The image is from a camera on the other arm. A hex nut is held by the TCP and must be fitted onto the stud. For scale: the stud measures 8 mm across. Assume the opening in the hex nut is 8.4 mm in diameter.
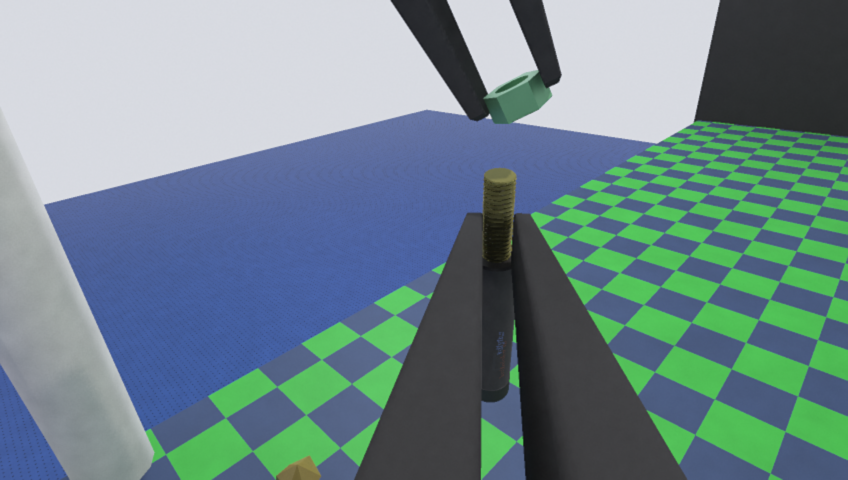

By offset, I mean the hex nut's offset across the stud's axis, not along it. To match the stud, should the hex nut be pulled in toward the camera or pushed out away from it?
Pulled in

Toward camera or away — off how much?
9.8 mm away from the camera.

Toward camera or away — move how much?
9.8 mm toward the camera.

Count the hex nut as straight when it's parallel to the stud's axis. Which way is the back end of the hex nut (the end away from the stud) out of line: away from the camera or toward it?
Away from the camera

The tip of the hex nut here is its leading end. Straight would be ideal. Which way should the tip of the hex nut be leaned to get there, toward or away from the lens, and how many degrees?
Away from the lens, 7°

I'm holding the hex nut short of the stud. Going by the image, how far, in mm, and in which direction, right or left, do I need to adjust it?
4.4 mm, left

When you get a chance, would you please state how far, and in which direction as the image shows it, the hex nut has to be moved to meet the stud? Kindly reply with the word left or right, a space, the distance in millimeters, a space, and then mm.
left 4.4 mm

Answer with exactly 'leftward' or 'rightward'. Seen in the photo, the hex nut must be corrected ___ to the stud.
leftward

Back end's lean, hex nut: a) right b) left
b

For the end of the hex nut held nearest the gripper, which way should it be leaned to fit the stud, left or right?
right

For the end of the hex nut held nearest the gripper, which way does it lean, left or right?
left
